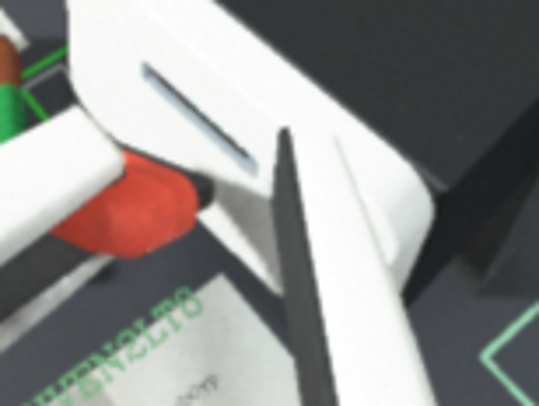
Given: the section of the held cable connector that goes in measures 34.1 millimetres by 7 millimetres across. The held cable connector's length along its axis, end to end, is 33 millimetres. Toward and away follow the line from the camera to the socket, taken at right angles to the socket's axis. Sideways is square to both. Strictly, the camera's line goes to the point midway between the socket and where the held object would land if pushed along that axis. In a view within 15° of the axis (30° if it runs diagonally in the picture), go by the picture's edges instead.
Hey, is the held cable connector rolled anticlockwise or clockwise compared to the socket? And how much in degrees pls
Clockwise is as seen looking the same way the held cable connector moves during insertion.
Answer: Anticlockwise, 22 degrees
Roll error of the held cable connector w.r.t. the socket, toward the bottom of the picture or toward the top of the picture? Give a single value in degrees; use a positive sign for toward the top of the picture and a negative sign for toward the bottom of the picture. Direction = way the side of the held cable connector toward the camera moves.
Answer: 22
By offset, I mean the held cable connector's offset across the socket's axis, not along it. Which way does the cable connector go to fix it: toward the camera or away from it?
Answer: Toward the camera, 2.8 mm.
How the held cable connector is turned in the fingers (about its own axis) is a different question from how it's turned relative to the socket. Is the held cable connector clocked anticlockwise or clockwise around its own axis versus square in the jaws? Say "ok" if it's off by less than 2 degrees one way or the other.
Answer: Anticlockwise
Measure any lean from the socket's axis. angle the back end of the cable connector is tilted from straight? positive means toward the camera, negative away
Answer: +33°
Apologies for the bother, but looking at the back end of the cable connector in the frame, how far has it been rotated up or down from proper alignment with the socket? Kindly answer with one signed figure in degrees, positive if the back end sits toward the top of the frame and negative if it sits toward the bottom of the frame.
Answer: +11°
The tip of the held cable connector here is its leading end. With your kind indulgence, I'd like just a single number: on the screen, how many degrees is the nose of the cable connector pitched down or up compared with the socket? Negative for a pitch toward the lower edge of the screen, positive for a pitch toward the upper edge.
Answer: -11°
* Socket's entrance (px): (197, 117)
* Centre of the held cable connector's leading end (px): (146, 167)
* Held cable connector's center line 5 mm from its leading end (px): (133, 173)
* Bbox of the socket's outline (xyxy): [142, 61, 256, 175]
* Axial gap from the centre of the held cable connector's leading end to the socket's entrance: 15.2 mm
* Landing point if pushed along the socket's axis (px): (196, 125)
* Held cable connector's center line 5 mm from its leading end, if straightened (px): (129, 182)
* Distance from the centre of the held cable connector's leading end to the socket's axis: 3.1 mm
